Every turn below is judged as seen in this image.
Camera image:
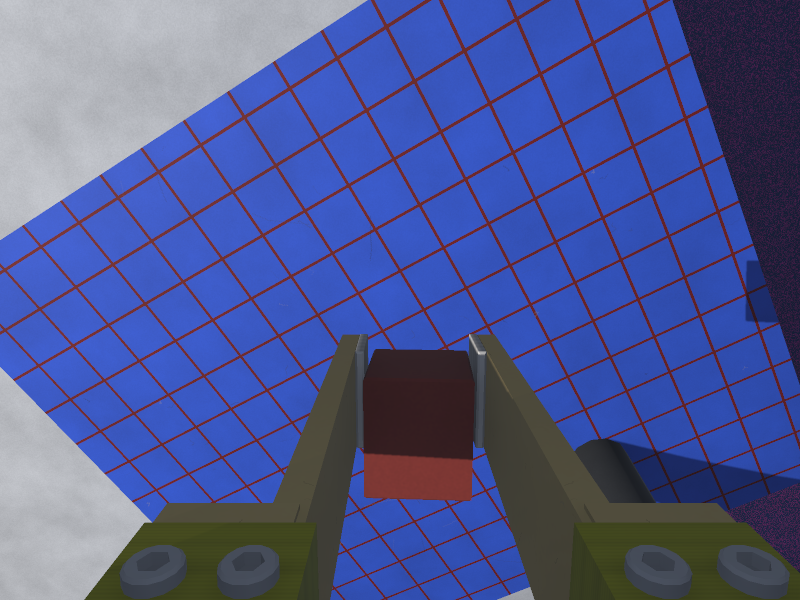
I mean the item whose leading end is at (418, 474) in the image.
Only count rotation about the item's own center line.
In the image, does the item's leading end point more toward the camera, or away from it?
Away
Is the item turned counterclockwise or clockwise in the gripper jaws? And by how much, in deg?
3 deg clockwise
